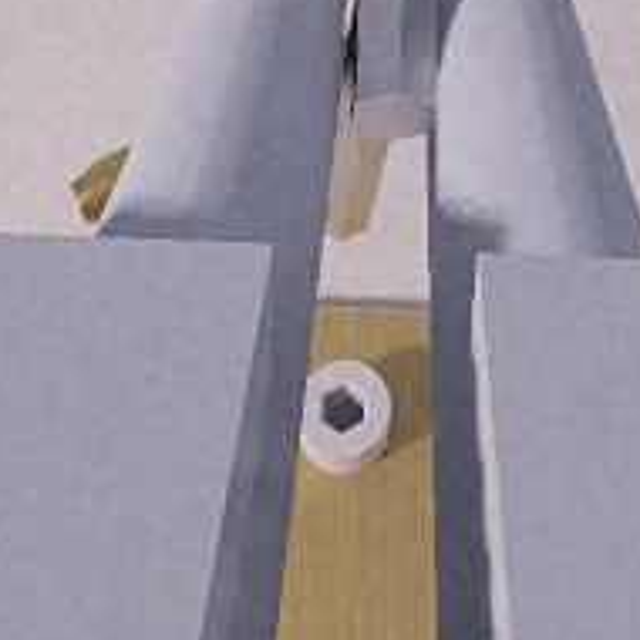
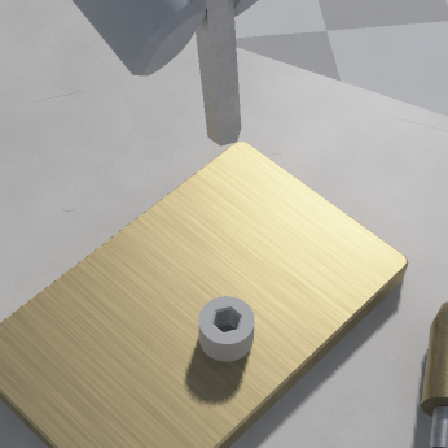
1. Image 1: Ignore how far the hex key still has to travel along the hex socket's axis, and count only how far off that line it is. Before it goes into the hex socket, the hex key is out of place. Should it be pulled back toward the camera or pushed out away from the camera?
Pushed out
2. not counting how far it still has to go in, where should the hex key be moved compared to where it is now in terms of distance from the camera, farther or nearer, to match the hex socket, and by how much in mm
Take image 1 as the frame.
farther, 1.6 mm
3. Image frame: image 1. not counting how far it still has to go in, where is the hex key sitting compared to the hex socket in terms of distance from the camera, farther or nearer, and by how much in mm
nearer, 1.6 mm
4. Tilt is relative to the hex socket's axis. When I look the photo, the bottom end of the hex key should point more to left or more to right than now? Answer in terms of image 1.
right
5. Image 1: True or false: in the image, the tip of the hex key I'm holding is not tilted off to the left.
False
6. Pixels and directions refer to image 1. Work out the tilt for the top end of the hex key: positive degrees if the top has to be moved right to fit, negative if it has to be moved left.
-6°
